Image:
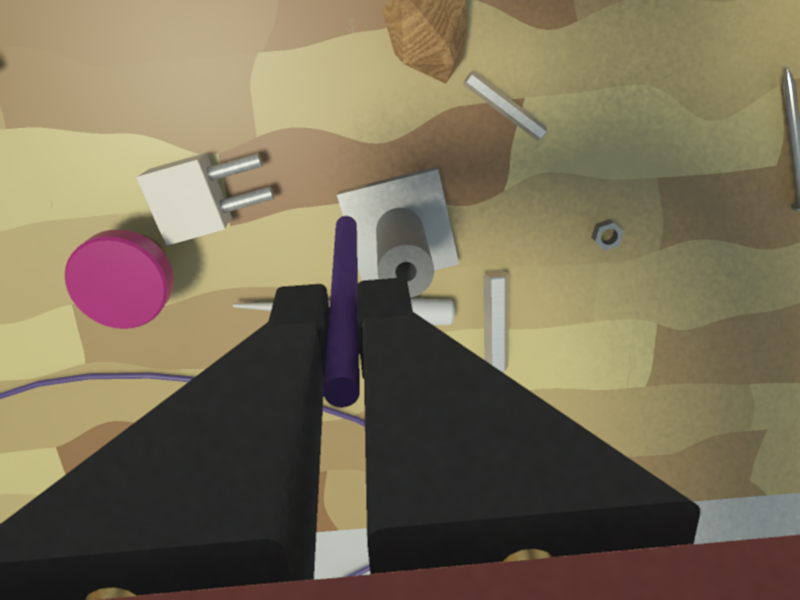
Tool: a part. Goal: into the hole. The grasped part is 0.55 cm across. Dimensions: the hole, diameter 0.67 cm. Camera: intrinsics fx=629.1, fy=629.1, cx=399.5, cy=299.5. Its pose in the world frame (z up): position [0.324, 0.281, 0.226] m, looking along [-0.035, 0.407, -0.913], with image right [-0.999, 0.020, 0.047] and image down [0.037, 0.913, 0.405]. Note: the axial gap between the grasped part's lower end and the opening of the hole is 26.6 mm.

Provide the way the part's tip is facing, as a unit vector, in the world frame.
[0.02, -0.04, -1.00]

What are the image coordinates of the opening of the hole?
(405, 271)

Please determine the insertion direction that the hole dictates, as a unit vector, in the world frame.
[0.00, 0.00, -1.00]

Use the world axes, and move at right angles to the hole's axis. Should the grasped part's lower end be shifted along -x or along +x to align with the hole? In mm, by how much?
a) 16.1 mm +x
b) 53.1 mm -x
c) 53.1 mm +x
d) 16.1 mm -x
d

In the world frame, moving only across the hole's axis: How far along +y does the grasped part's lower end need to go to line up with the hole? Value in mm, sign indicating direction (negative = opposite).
23.5

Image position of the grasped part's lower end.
(346, 225)

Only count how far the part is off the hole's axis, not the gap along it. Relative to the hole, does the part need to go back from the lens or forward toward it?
Back from the lens, 23.7 mm.

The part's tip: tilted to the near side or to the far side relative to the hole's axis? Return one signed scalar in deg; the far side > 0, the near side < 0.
-2

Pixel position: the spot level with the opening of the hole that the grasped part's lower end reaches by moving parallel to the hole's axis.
(349, 198)

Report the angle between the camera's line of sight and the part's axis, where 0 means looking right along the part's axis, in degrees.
20 degrees

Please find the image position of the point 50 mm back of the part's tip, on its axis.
(343, 319)

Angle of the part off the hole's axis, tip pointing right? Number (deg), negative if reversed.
-1

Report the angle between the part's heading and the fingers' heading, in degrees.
0 degrees

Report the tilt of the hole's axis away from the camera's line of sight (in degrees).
22 degrees

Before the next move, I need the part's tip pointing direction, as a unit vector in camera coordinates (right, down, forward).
[-0.07, -0.44, 0.89]

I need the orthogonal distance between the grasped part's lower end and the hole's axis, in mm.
28.5 mm
